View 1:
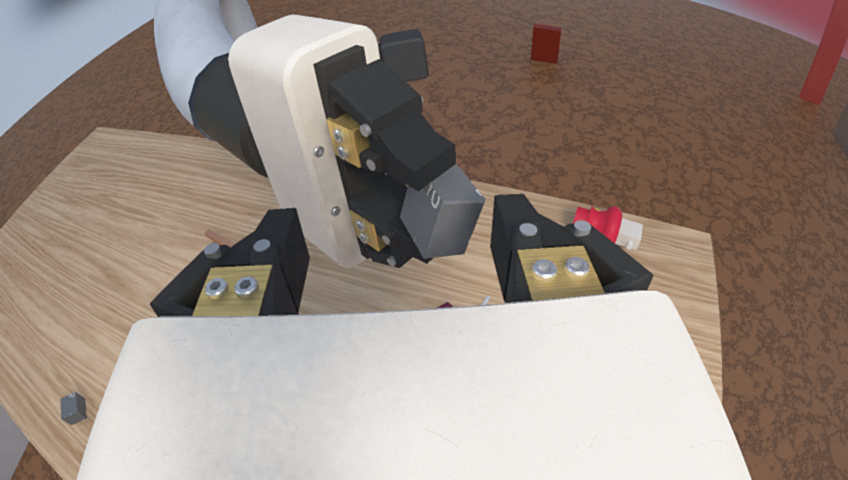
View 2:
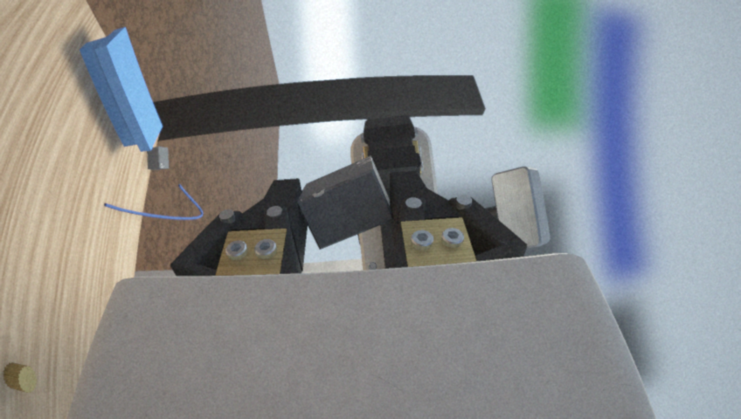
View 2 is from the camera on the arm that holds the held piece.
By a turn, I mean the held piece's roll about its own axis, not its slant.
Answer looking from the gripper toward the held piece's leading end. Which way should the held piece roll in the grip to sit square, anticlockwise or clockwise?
Clockwise
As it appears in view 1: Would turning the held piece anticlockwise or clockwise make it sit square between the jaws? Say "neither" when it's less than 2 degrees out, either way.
Anticlockwise
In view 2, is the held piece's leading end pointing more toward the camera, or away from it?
Away
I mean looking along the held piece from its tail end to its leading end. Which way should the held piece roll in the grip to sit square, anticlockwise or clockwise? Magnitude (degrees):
Clockwise, 20 degrees
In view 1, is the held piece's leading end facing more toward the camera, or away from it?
Toward
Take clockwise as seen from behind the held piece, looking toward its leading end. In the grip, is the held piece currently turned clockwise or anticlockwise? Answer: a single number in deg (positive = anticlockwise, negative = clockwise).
20
